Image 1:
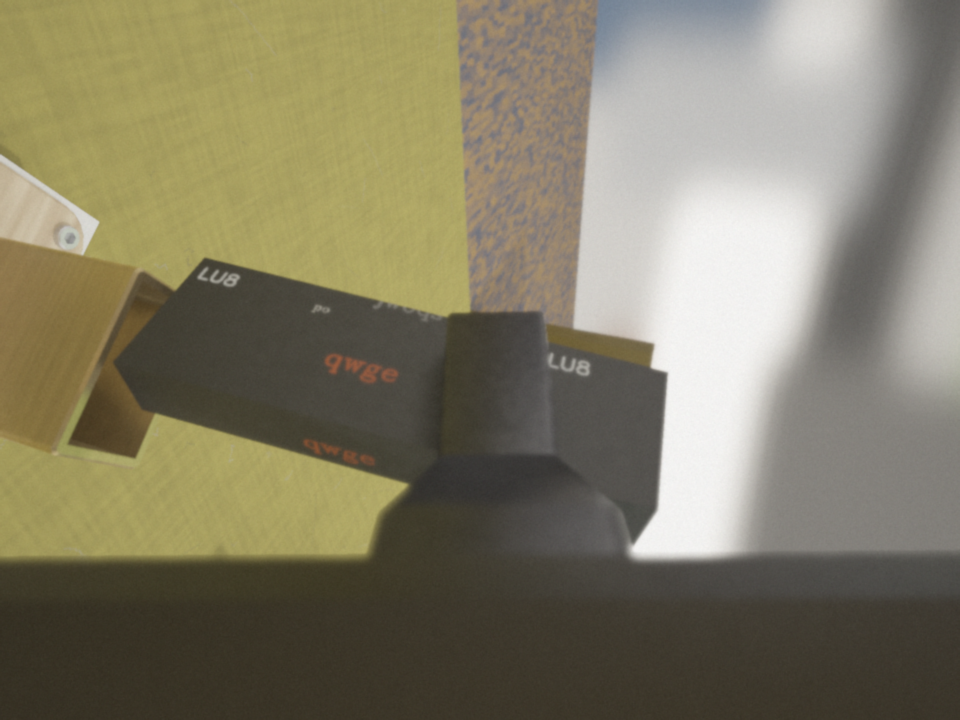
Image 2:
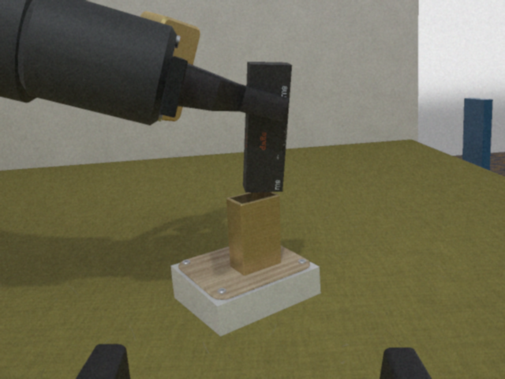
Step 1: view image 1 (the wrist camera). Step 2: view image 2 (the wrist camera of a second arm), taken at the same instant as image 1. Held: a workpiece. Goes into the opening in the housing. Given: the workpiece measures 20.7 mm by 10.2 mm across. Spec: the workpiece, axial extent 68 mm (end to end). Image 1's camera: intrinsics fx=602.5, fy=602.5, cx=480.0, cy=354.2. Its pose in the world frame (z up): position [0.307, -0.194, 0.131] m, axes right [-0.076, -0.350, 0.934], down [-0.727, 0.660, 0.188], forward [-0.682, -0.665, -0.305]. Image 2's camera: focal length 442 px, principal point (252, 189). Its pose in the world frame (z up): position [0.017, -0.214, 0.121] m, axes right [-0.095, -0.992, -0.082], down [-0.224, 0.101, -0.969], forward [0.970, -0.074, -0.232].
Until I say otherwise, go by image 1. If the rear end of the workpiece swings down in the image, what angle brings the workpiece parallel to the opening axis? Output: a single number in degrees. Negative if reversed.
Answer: 0
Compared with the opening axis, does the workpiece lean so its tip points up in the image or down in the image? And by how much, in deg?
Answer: 0°
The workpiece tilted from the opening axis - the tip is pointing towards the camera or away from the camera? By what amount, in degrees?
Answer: 7° towards
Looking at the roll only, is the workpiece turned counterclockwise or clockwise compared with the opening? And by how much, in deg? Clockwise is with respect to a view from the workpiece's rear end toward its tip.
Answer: 25° clockwise
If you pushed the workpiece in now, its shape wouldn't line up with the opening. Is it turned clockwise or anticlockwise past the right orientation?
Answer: It's turned clockwise past it.
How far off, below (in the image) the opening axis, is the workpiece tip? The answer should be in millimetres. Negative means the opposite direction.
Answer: -7
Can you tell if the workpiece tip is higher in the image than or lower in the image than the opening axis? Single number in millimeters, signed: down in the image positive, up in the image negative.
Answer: -7
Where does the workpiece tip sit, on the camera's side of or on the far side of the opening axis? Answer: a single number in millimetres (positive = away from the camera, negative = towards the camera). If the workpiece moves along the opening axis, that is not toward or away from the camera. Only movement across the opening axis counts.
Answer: 0
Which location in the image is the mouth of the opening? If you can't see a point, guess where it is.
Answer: (139, 372)
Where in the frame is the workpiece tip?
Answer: (173, 331)
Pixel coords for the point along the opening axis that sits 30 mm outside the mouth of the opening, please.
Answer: (330, 424)
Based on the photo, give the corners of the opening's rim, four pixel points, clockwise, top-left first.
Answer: (142, 280), (197, 314), (135, 459), (66, 444)
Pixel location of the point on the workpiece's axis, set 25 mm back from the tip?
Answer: (341, 374)
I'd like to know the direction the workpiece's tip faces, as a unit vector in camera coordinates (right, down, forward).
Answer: [-0.96, -0.24, 0.11]
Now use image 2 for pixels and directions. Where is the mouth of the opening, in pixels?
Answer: (253, 196)
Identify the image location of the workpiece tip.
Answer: (262, 188)
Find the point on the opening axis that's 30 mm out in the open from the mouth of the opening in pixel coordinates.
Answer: (251, 142)
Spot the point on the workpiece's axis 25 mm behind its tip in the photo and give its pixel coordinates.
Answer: (264, 145)
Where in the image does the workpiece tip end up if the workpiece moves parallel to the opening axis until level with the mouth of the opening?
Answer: (262, 193)
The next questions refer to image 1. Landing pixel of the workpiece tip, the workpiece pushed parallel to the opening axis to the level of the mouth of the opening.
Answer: (156, 326)
